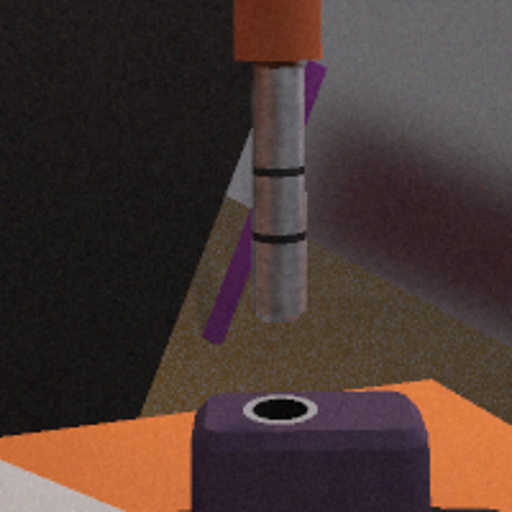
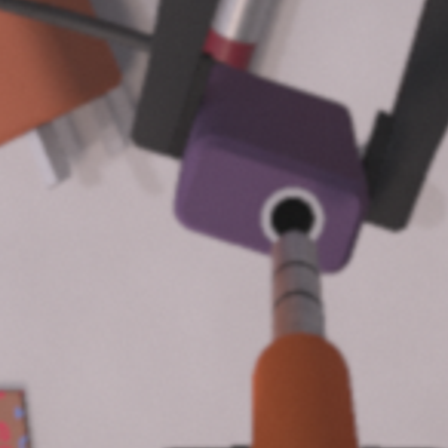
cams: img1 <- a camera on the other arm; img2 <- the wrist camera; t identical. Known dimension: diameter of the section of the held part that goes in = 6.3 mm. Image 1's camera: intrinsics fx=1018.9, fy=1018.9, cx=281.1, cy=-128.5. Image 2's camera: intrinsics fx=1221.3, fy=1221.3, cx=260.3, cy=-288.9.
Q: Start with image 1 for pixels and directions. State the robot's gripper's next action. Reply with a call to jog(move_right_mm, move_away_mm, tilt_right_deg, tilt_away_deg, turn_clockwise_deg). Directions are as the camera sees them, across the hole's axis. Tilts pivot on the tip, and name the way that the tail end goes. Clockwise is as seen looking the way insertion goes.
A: jog(0.0, 0.0, 0, 0, 0)
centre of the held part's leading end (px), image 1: [279, 317]
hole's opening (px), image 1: [280, 409]
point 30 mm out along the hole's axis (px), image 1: [278, 145]
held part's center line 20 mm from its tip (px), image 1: [278, 143]
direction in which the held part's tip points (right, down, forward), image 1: [0.01, 0.99, -0.13]
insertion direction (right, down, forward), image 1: [0.01, 0.99, -0.13]
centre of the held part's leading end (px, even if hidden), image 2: [294, 252]
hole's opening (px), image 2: [292, 218]
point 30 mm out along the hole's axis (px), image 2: [299, 330]
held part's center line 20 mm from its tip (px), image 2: [298, 332]
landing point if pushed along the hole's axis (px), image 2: [292, 218]
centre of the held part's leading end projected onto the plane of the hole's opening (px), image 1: [280, 409]
